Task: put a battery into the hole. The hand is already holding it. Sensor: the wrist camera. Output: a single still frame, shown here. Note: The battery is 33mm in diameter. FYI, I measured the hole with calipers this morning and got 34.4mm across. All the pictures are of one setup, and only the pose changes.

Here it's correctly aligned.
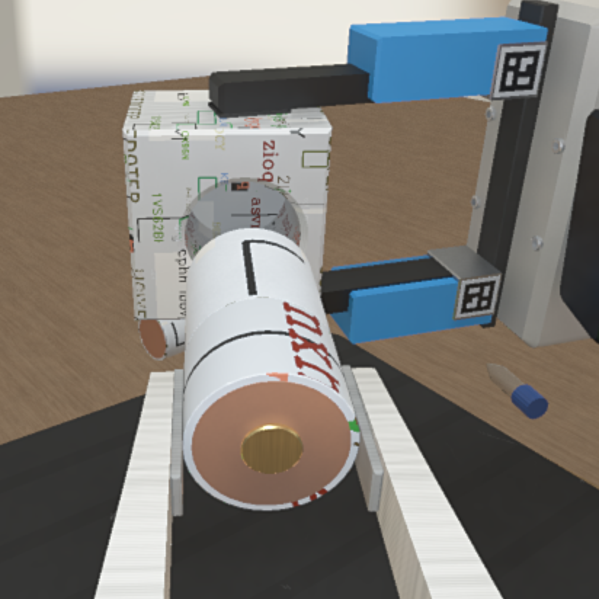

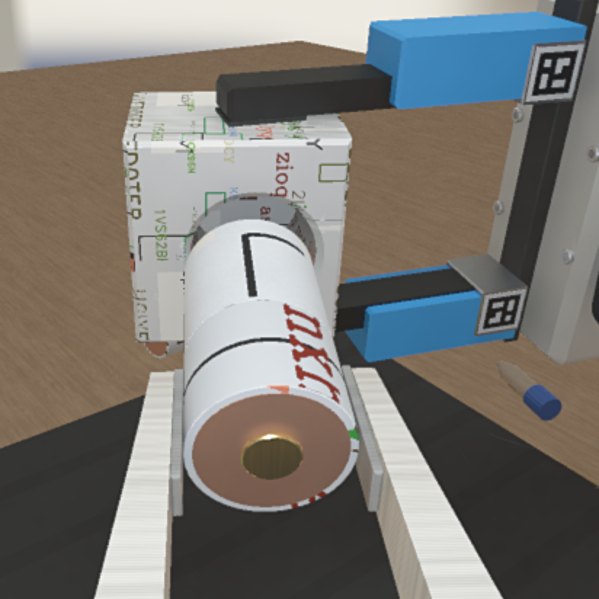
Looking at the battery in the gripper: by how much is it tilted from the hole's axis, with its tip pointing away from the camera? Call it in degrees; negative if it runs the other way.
-3

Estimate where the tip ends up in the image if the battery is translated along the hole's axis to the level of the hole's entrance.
(245, 255)

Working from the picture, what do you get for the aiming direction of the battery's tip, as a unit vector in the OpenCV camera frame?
[-0.03, -0.52, 0.85]

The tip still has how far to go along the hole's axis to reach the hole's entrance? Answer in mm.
10.4 mm

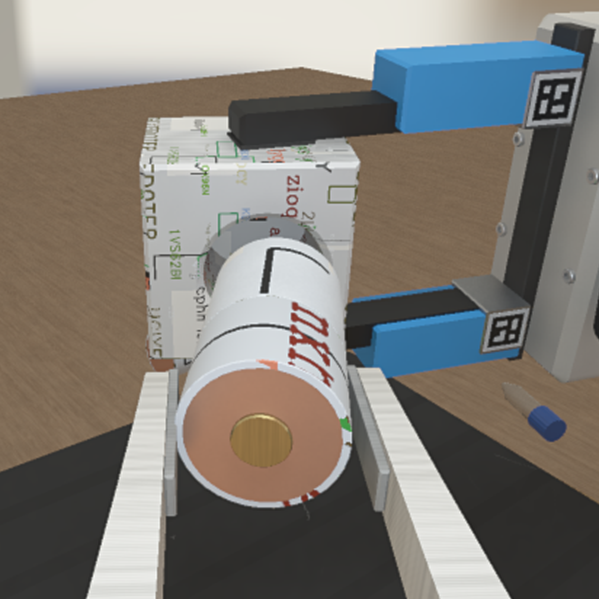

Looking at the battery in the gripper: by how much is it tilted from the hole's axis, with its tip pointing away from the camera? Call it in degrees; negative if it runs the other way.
6

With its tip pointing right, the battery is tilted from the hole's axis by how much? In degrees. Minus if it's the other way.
8

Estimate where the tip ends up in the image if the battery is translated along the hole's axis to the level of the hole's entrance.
(272, 270)

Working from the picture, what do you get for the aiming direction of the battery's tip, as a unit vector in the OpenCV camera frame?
[0.12, -0.38, 0.92]

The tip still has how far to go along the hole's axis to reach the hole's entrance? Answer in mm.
13.9 mm

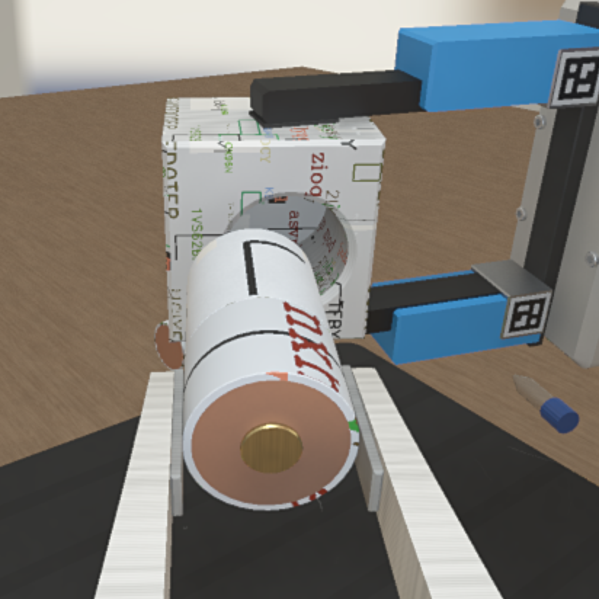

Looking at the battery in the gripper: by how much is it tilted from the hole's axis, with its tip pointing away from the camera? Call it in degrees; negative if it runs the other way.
0

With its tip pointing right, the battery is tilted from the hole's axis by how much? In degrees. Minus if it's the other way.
0

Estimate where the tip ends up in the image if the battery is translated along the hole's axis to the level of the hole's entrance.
(247, 262)

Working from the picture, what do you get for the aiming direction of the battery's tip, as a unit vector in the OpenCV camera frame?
[-0.02, -0.45, 0.89]

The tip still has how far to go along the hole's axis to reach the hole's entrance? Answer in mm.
13.1 mm
